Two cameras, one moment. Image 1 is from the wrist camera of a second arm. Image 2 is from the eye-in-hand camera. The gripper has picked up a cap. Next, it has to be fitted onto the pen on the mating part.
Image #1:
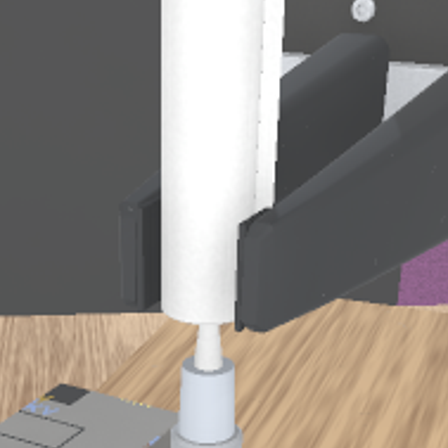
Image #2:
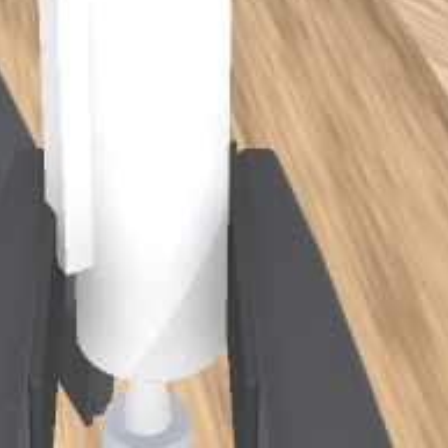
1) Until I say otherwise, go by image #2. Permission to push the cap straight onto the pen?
Yes. It's lined up and straight, so slide it straight on.
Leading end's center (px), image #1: (205, 308)
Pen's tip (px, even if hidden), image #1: (209, 318)
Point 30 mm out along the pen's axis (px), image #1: (214, 109)
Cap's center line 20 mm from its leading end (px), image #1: (209, 172)
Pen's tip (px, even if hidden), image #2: (147, 352)
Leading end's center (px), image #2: (151, 334)
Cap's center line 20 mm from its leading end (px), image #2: (150, 143)
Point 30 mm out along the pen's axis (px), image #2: (147, 62)
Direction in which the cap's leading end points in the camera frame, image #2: [0.01, 0.93, 0.37]
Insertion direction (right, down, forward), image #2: [0.00, 0.92, 0.39]
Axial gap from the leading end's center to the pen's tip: 1.7 mm
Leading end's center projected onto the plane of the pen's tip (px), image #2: (151, 349)
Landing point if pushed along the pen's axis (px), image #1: (205, 318)
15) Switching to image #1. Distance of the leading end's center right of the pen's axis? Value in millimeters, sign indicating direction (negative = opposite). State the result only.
-0.5
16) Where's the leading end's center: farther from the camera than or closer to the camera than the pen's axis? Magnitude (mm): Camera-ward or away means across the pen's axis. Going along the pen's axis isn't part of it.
0.2 mm closer
